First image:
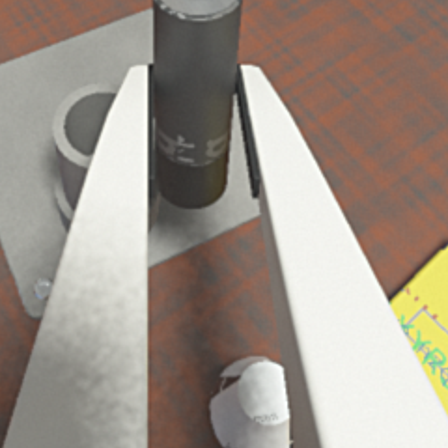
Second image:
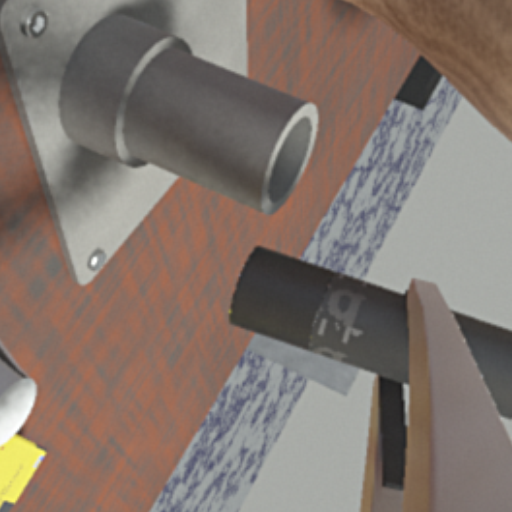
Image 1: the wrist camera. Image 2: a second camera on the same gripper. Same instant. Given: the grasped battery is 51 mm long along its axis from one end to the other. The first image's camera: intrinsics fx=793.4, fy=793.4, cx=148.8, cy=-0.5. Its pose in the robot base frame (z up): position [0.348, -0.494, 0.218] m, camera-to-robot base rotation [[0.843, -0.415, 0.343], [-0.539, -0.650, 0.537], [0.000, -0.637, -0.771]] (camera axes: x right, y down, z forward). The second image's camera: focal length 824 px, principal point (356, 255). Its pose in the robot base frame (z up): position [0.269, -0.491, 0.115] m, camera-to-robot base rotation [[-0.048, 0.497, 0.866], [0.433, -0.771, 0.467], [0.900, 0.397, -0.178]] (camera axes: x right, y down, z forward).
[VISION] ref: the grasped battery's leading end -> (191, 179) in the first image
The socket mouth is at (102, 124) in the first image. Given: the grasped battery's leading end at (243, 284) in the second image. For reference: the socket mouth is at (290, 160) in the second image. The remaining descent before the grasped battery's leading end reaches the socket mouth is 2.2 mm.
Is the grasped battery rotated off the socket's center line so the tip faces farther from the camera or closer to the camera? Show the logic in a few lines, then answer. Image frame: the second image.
If it were straight, the grasped battery would be seen about 73° from end-on
It's seen about 81° from end-on
Its rear end leans 81 - 73 = 8° farther from the camera, so its tip points closer to the camera
Final answer: Closer
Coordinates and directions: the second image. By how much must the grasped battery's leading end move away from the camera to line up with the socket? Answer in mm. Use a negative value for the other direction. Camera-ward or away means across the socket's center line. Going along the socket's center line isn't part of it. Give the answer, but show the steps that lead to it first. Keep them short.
The second image: tip at (243, 284), socket at (290, 160)
The first image: tip at (191, 179), socket at (102, 124)
Let g be the gap along the axis, d the offset away from the second image's camera, and s the offset downward in the second image
s ≈ 22.9 mm
In the second image it looks 0.6 mm out along the axis: 0.96 g + 0.29 d - 0.02 s = 0.6
In the first image it looks 16.6 mm across the axis (right is positive): 0.59 d + 0.81 s = 16.6
Solving: g = 2.1 mm, d = -3.3 mm
Final answer: 3.3
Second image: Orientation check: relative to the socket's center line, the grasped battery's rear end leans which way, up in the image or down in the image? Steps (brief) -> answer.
Tip at (243, 284)
30 mm back along its center line: (411, 341)
If it were straight, that would be at (404, 358)
The difference has a component of 16.7 px up in the image
At about 6.03 px/mm, that's 16.7 / 6.03 = 2.8 mm
Its rear end leans asin(2.8 / 30) = 5° that way, so its tip points down in the image
Final answer: Up
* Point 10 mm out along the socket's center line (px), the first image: (99, 98)
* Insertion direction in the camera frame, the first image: [0.00, 0.64, 0.77]
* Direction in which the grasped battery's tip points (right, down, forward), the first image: [0.02, 0.75, 0.66]
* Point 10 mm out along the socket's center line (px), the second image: (342, 181)
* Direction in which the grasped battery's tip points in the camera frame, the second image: [-0.95, -0.32, 0.05]
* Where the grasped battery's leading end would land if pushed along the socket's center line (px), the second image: (231, 278)
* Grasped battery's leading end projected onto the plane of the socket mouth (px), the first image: (190, 184)
